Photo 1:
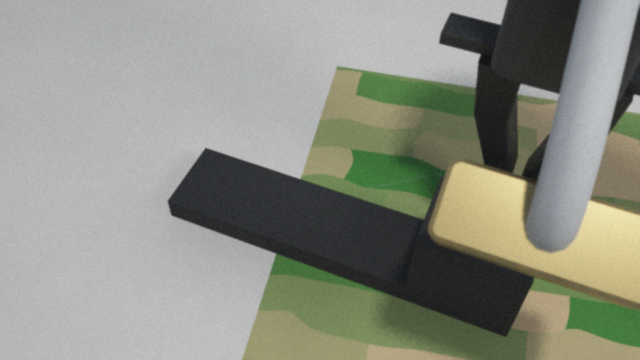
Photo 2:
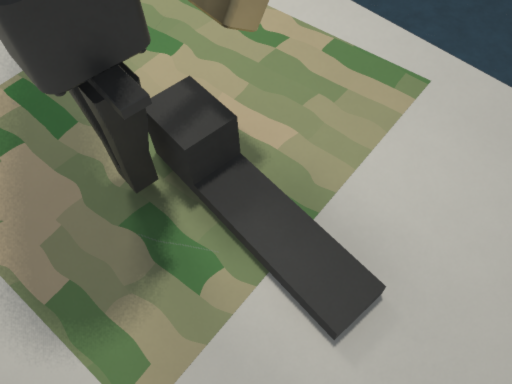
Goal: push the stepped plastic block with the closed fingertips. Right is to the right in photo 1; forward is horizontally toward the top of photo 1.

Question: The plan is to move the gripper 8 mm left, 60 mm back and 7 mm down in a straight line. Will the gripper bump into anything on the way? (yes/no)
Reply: yes
